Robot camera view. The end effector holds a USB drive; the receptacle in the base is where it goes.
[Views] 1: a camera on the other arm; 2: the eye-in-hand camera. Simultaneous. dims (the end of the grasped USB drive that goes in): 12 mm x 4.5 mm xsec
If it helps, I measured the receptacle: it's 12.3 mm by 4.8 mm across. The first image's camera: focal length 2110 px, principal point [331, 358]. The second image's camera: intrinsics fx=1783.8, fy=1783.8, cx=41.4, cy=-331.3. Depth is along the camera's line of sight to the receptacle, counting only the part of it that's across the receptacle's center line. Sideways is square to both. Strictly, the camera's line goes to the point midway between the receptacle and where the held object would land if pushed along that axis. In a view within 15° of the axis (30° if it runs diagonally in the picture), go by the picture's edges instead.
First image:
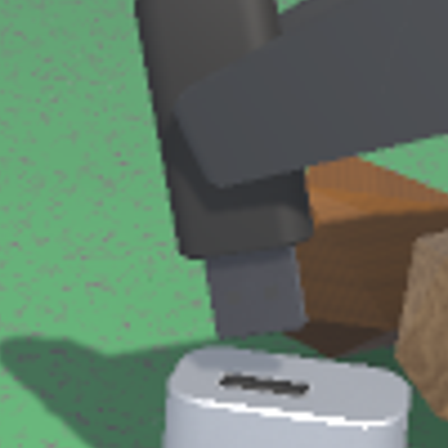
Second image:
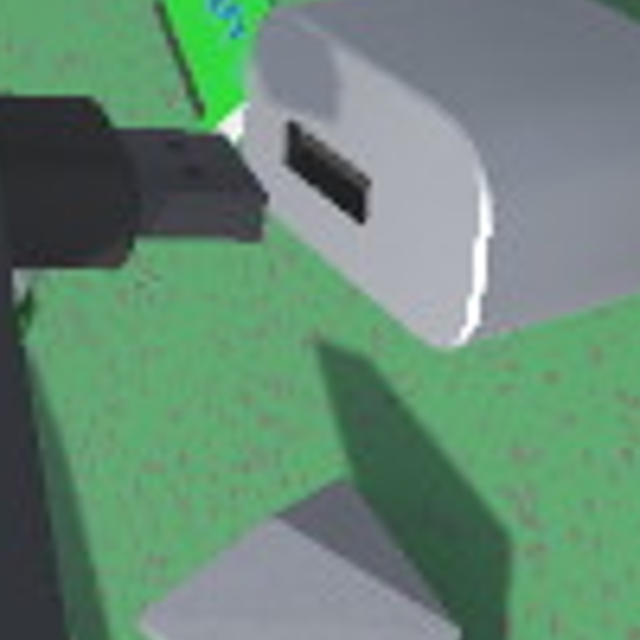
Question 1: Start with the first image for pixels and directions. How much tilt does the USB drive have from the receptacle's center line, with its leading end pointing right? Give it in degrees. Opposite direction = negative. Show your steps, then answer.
Leading end at [262, 330]
30 mm back along its center line: [224, 115]
If it were straight, that would be at [279, 120]
The difference has a component of 55.1 px left
At about 7.54 px/mm, that's 55.1 / 7.54 = 7.3 mm
Its tail end leans asin(7.3 / 30) = 14° that way, so its leading end points right
=> 14
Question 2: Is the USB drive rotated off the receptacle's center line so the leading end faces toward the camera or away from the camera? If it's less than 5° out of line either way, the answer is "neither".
Toward
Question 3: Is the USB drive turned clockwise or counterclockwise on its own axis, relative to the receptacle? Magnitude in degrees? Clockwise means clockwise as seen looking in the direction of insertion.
1° counterclockwise
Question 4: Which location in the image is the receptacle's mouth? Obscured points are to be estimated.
[264, 385]
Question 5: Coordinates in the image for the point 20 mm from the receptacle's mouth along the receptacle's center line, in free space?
[275, 249]
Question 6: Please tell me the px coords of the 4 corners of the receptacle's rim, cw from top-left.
[224, 372], [310, 384], [305, 397], [217, 385]
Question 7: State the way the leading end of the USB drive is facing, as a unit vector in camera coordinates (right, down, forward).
[0.16, 0.96, 0.25]
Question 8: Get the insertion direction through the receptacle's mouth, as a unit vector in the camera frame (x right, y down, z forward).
[-0.09, 0.92, 0.38]
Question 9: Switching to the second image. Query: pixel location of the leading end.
[242, 184]
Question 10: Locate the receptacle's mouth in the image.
[325, 171]
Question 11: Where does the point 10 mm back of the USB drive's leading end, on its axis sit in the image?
[132, 181]
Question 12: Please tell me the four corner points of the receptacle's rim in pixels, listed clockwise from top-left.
[287, 115], [370, 178], [365, 229], [283, 163]
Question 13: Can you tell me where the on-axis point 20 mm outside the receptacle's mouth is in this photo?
[128, 216]
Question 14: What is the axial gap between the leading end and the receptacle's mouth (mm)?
8.0
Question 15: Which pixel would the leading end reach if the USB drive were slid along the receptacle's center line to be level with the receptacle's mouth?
[319, 167]
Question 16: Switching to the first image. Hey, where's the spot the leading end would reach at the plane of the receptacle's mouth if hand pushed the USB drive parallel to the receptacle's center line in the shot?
[257, 384]
